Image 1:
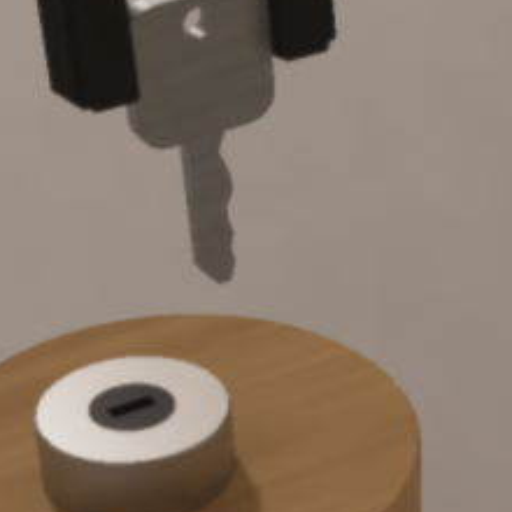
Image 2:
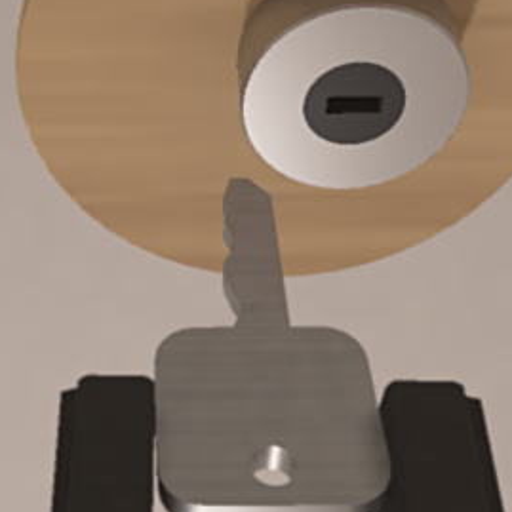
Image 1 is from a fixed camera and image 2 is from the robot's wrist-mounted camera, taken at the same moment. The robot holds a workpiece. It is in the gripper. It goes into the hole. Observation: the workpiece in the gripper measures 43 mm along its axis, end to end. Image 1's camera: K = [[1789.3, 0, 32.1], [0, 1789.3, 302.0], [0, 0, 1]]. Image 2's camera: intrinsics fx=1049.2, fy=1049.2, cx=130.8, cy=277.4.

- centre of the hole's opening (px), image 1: (131, 407)
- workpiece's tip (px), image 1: (221, 278)
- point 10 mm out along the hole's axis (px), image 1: (125, 347)
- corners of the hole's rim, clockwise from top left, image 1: (106, 410), (149, 395), (157, 403), (114, 418)
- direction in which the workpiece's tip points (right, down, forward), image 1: [0.15, 0.86, 0.50]
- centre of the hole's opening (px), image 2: (354, 104)
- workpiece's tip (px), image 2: (238, 186)
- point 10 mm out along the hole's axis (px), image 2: (363, 155)
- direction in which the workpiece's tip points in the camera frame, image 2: [0.00, -0.71, 0.70]
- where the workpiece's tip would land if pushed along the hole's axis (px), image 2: (233, 98)
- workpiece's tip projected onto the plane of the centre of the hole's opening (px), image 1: (228, 379)
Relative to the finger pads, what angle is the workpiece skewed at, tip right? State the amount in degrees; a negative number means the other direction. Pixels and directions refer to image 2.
-2
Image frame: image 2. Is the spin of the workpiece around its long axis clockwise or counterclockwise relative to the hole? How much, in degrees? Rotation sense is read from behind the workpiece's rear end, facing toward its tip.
clockwise, 2 degrees
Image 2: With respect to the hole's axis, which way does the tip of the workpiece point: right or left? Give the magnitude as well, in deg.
left, 2 degrees
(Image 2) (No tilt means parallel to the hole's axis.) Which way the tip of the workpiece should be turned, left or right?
It should be turned to the right.
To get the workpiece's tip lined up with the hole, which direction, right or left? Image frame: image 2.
right
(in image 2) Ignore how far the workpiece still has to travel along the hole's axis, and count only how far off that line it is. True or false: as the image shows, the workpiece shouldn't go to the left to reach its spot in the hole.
True
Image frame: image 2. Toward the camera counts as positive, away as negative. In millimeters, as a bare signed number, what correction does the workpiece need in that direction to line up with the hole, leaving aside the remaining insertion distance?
-4
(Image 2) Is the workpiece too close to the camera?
Yes.
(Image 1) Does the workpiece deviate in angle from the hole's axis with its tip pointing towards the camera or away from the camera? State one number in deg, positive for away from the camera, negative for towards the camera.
1
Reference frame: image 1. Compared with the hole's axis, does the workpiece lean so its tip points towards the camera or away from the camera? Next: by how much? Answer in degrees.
away, 1 degree
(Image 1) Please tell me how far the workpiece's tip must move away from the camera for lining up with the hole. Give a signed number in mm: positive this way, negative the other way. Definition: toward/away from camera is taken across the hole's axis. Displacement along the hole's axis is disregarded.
-5
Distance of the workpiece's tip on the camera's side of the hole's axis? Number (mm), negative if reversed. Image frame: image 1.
-5
